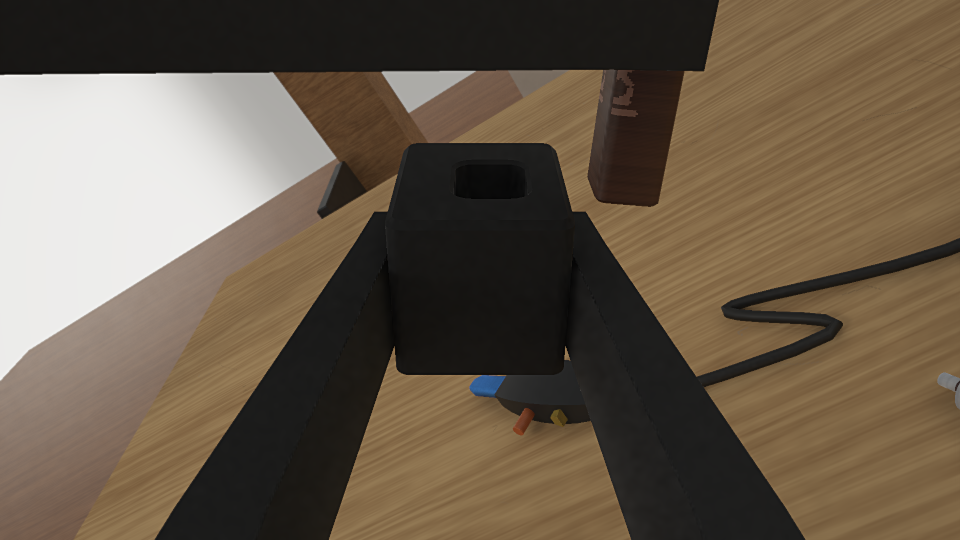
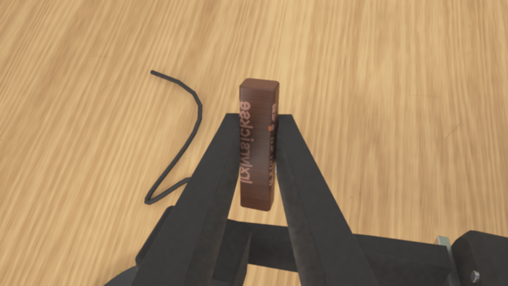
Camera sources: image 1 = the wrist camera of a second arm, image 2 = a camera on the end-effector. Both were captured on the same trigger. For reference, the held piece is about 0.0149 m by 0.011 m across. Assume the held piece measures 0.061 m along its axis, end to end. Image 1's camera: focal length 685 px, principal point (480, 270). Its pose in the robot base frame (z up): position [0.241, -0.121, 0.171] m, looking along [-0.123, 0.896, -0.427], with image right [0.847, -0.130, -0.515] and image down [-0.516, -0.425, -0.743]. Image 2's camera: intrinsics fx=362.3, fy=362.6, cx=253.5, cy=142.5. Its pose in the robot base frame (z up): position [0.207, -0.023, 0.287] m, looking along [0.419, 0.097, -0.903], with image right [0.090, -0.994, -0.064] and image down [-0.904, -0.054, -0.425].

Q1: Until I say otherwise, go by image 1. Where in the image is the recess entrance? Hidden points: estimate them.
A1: (490, 178)
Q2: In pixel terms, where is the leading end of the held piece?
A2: (620, 191)
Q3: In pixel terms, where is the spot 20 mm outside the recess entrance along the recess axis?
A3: (491, 82)
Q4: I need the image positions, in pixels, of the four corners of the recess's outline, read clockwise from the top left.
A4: (455, 161), (524, 161), (529, 197), (452, 197)
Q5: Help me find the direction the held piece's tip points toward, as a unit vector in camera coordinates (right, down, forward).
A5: [-0.08, 0.90, 0.43]
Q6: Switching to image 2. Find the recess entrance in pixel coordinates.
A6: (199, 236)
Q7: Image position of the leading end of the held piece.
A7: (257, 202)
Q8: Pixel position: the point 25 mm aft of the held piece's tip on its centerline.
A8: (258, 159)
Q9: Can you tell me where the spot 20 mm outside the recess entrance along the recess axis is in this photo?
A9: (199, 204)
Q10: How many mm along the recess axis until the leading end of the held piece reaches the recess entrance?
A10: 6.1 mm
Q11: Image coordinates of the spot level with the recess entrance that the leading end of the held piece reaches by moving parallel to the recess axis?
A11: (256, 211)
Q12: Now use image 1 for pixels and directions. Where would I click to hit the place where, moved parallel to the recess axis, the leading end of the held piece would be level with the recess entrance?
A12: (617, 222)
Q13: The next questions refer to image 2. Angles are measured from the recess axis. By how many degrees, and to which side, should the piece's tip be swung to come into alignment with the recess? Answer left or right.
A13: 4 degrees, left
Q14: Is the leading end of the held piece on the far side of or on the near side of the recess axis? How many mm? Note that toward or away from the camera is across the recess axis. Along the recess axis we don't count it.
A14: Far side, 17.2 mm
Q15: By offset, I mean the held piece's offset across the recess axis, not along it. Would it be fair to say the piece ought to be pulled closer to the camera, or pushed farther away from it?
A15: pulled
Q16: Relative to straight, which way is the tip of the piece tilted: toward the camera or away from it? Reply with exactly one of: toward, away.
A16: toward
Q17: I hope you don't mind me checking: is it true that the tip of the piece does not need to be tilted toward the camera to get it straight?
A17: Yes
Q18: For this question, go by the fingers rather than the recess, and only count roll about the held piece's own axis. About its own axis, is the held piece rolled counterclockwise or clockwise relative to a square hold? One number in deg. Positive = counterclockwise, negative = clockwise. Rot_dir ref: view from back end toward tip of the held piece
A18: -14
